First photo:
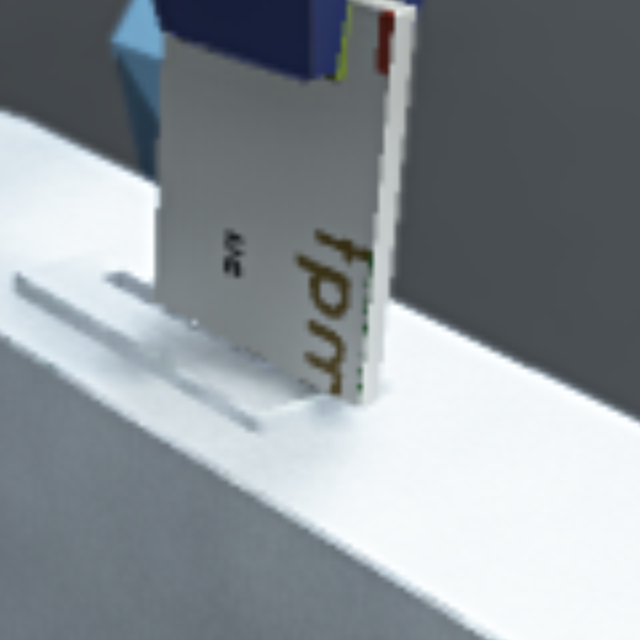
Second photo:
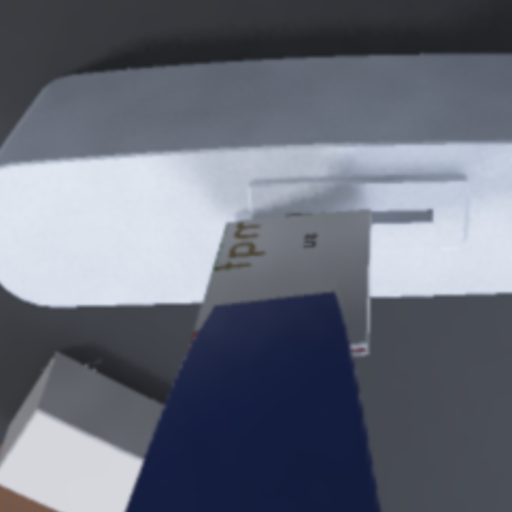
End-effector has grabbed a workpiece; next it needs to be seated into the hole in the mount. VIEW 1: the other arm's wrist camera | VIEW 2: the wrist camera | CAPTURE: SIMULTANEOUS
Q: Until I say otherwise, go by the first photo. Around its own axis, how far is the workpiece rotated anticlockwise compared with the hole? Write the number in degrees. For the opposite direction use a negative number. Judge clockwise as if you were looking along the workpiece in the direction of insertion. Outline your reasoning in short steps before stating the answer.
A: Across its leading end, its midline runs from [161, 299] to [369, 407]
Matched to the hole, that would run from [173, 295] to [356, 412]
So it's rolled about 6° anticlockwise
Answer: +6
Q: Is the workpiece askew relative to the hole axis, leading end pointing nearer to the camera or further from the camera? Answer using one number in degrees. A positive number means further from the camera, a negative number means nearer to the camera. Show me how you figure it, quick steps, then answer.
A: If it were straight, the workpiece would be seen about 66° from end-on
It's seen about 62° from end-on
Its rear end leans 66 - 62 = 4° nearer to the camera, so its leading end points further from the camera
Answer: +4
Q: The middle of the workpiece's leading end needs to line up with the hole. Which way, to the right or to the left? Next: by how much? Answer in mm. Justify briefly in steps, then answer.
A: Leading end at [261, 351], hole at [194, 319]
Gap along the axis ≈ 0.9 mm
Pushed straight in, it lands at [261, 361]
Its miss has a component of 67.9 px to the right
Scale that way ≈ 12.26 px/mm
Offset = 67.9 / 12.26 = 5.5 mm
Answer: Left, 5.5 mm
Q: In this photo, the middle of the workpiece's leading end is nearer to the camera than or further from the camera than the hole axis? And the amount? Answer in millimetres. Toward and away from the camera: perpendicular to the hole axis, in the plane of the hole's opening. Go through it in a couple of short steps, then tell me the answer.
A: The first photo: leading end at [261, 351], hole at [194, 319]
The second photo: leading end at [298, 220], hole at [359, 218]
Let g be the gap along the axis, d the offset away from the first photo's camera, and s the offset to the right in the first photo
s ≈ 5.5 mm
In the first photo it looks -2.5 mm out along the axis: 0.92 g + 0.4 d - 0.01 s = -2.5
In the second photo it looks -9.9 mm across the axis (right is positive): 0.77 d - 0.64 s = -9.9
Solving: g = 0.9 mm, d = -8.3 mm
Answer: Nearer, 8.3 mm
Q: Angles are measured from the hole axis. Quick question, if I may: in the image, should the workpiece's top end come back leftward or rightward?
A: It should come back 2° leftward.
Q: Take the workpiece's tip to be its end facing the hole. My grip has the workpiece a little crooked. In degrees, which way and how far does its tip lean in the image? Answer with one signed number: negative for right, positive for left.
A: 2°
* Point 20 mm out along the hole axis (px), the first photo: [198, 88]
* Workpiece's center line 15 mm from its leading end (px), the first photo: [272, 178]
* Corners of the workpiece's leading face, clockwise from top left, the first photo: [152, 302], [171, 295], [378, 403], [359, 411]
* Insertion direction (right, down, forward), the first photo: [0.04, 0.86, 0.51]
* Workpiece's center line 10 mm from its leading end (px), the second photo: [292, 256]
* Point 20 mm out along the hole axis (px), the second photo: [364, 296]
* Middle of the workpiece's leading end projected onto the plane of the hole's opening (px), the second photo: [298, 216]
